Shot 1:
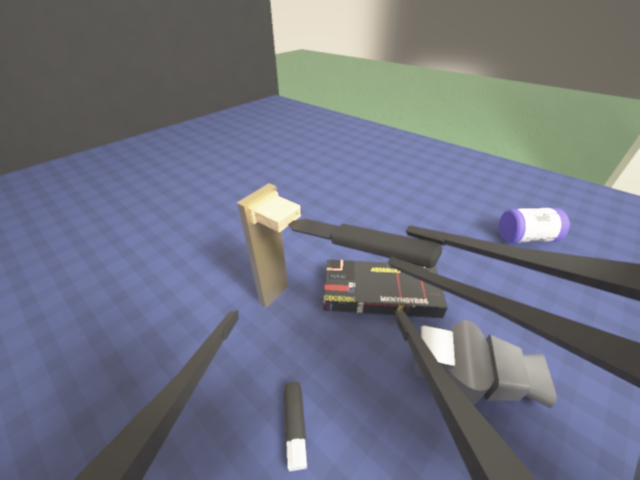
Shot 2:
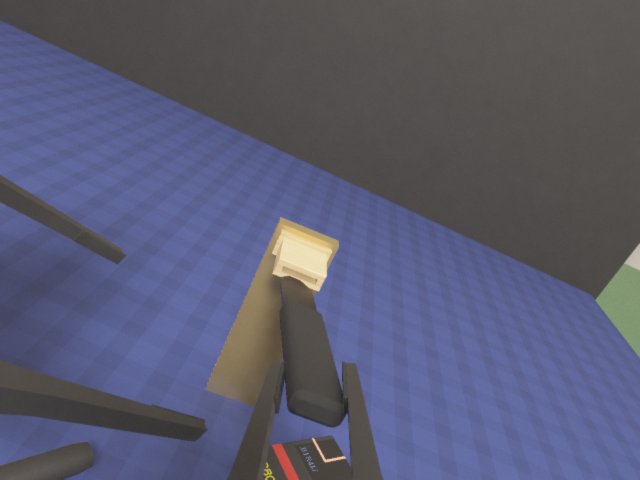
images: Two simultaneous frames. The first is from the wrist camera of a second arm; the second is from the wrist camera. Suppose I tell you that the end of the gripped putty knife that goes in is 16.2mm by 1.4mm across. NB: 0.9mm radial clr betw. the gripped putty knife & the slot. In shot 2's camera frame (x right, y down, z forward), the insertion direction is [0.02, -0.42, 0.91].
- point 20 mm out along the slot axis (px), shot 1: (311,228)
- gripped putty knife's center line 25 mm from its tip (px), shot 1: (318,229)
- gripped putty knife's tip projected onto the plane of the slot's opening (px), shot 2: (294,276)

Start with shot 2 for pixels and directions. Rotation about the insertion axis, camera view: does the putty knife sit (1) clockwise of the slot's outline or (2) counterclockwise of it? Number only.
1

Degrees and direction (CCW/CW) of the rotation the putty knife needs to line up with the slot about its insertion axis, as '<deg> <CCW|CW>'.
4 CCW
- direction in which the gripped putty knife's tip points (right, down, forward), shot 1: [-0.83, -0.21, 0.52]

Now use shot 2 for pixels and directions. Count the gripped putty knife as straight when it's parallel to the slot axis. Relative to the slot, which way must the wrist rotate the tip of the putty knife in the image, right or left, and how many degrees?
Right, 6 degrees

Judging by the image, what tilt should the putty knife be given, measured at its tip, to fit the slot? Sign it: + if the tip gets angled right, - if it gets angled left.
6°
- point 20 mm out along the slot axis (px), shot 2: (296,297)
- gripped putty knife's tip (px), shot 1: (290,222)
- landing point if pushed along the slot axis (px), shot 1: (288,221)
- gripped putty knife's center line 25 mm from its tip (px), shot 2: (298,299)

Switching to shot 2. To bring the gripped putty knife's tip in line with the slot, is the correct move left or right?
right

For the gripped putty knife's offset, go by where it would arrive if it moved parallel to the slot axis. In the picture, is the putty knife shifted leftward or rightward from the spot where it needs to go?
It's shifted leftward.

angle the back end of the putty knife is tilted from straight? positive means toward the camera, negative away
+9°
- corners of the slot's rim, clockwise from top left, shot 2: (283,265), (317,279), (315,284), (280,271)

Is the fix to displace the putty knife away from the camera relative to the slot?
No

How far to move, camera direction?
1 mm toward the camera.
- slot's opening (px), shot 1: (289,218)

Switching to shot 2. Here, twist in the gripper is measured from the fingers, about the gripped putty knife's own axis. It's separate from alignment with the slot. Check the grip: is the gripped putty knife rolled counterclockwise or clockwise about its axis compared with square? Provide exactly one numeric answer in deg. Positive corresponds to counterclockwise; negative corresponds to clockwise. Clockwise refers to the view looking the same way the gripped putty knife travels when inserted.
-28
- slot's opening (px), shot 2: (299,275)
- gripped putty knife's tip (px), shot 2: (294,278)
